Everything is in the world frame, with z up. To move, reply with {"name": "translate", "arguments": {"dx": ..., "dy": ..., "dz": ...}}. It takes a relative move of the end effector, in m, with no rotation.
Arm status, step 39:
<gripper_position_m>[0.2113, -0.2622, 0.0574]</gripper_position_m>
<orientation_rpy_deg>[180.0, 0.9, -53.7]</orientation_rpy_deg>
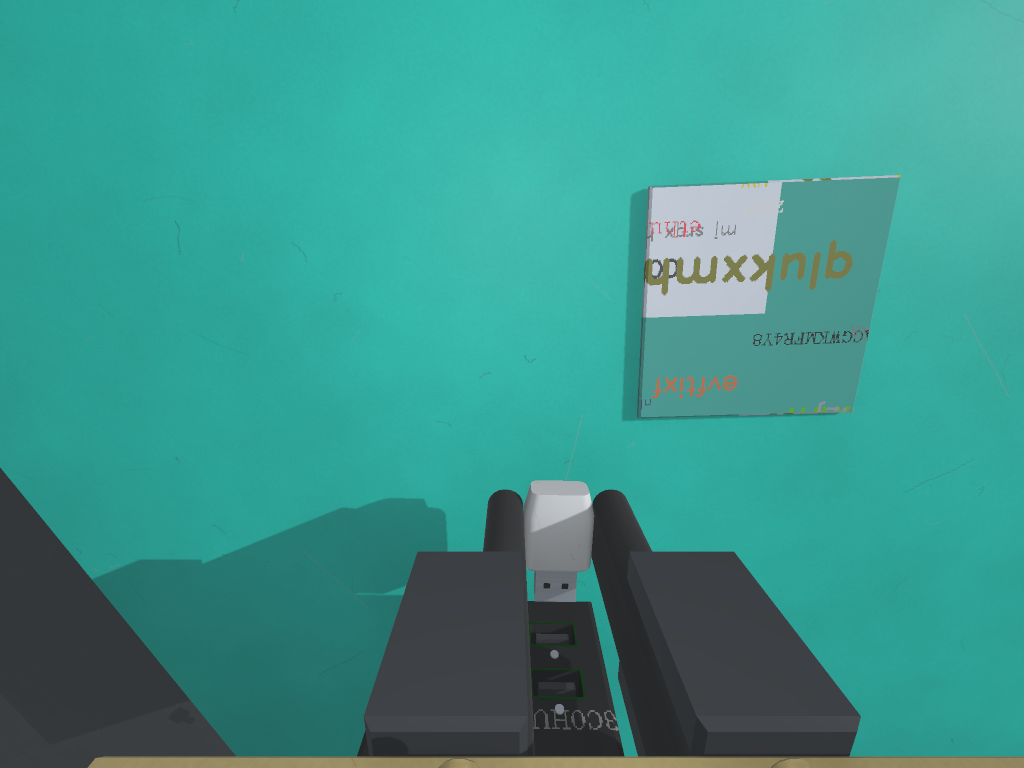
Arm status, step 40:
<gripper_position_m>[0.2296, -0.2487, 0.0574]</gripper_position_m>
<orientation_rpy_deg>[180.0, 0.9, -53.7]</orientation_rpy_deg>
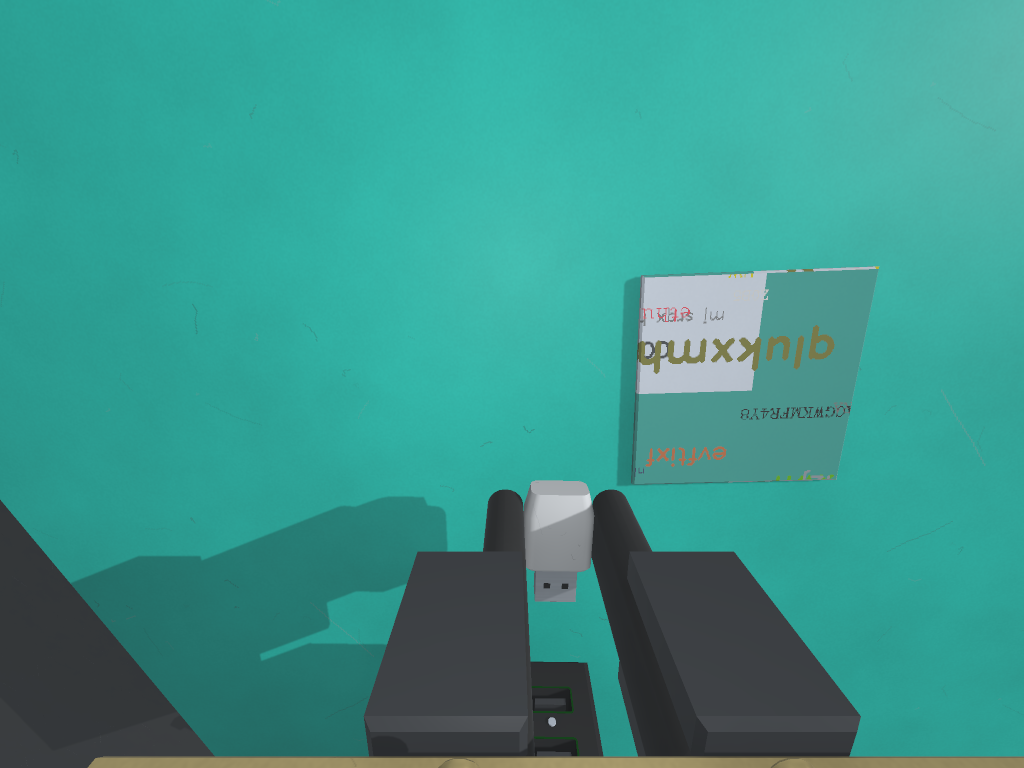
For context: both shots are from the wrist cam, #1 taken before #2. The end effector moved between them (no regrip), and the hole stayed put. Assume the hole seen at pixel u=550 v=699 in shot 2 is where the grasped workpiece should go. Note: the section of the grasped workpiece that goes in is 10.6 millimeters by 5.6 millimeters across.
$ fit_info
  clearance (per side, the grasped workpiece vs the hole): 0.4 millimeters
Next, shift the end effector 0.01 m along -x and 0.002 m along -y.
{"name": "translate", "arguments": {"dx": -0.0100, "dy": -0.0020, "dz": 0.0000}}
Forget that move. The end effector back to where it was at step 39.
{"name": "translate", "arguments": {"dx": -0.0183, "dy": -0.0135, "dz": 0.0000}}
